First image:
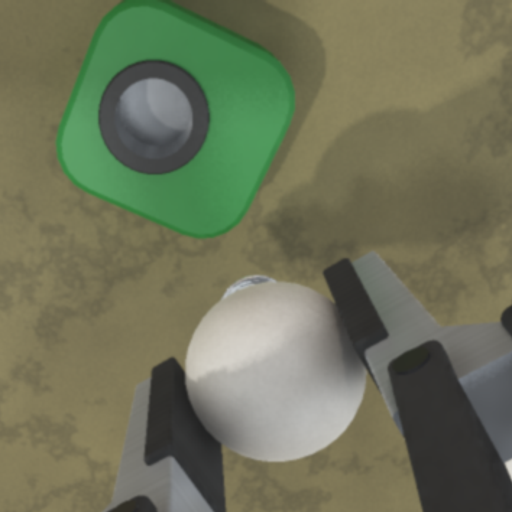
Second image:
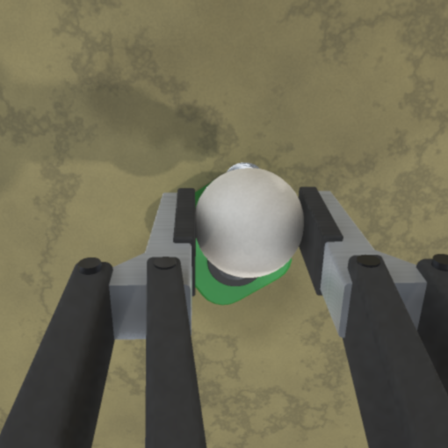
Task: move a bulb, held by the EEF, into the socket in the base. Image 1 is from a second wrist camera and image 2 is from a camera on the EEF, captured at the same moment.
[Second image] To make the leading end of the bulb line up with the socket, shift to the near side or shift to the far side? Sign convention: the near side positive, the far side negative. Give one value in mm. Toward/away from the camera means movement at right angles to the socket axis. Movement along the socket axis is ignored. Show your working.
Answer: Leading end at (244, 181), socket at (236, 262)
Gap along the axis ≈ 16.3 mm
Pushed straight in, it lands at (240, 165)
Its miss has a component of 95.0 px to the near side
Scale that way ≈ 2.5 px/mm
Offset = 95.0 / 2.5 = 38.0 mm
So: -38.0
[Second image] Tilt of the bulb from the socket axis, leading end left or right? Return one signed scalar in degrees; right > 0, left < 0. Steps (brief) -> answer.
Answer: Leading end at (244, 181)
30 mm back along its center line: (248, 220)
If it were straight, that would be at (252, 220)
The difference has a component of 3.9 px left
At about 3.7 px/mm, that's 3.9 / 3.7 = 1.1 mm
Its rear end leans asin(1.1 / 30) = 2° that way, so its leading end points right
So: 2
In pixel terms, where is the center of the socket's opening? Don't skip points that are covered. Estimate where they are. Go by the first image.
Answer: (153, 119)
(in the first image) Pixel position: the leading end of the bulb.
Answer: (254, 307)
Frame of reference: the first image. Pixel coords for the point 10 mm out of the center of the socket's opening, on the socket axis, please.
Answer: (152, 128)
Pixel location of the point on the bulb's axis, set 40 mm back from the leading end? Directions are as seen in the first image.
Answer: (281, 394)
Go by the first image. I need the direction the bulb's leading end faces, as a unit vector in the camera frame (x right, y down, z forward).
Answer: [-0.03, -0.42, 0.91]
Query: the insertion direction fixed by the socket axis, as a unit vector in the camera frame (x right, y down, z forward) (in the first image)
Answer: [0.00, -0.44, 0.90]
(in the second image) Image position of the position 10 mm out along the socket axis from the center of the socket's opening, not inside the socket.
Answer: (237, 275)
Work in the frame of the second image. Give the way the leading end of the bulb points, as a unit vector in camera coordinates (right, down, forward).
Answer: [0.05, -0.44, 0.89]
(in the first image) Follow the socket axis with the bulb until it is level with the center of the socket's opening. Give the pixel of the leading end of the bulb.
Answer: (249, 280)
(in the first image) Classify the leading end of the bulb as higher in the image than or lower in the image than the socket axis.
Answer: lower
